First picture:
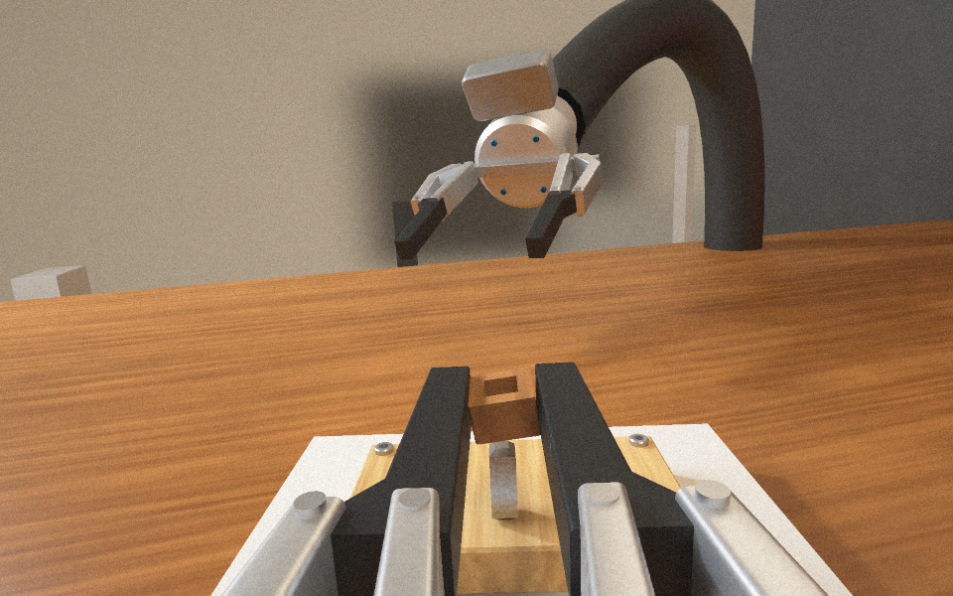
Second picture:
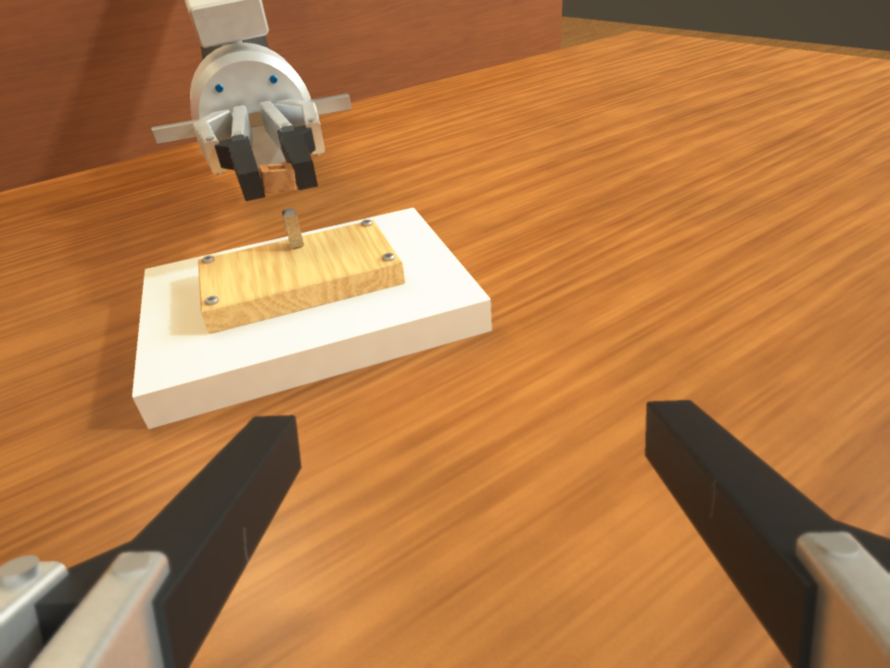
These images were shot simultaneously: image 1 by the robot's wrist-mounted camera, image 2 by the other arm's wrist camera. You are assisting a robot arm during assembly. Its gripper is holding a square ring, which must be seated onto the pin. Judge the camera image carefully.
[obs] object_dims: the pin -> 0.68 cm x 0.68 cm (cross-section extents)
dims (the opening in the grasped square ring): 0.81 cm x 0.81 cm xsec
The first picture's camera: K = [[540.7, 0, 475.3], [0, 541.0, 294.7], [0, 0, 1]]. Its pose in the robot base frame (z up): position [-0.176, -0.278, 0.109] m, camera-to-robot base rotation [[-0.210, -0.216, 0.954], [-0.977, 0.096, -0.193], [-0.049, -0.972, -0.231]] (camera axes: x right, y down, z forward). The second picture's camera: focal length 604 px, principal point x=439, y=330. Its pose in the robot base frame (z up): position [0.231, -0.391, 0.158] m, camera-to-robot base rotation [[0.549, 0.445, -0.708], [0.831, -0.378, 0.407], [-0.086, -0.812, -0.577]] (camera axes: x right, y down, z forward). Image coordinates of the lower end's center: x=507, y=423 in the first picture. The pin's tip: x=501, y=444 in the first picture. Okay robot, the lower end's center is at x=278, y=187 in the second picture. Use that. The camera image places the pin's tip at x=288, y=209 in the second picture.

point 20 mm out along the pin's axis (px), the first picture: x=498, y=372
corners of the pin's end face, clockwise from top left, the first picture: x=495, y=441, x=508, y=441, x=509, y=447, x=495, y=448
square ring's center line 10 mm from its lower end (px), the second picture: x=276, y=167
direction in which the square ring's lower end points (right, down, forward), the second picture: [-0.01, 0.88, 0.47]
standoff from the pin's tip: 9.6 mm
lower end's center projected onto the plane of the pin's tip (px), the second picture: x=283, y=205
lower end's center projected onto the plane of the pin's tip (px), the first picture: x=508, y=458

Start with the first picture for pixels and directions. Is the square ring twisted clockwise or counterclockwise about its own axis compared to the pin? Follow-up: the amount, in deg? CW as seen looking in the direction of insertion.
0°

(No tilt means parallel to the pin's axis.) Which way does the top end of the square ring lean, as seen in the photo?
Left

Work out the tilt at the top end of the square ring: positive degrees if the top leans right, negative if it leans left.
-8°

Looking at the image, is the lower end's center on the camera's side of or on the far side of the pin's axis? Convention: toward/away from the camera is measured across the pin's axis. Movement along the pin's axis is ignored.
camera's side

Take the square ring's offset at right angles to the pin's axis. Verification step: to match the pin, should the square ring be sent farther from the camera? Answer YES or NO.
YES

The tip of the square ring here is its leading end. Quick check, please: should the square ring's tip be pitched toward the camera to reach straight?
Yes
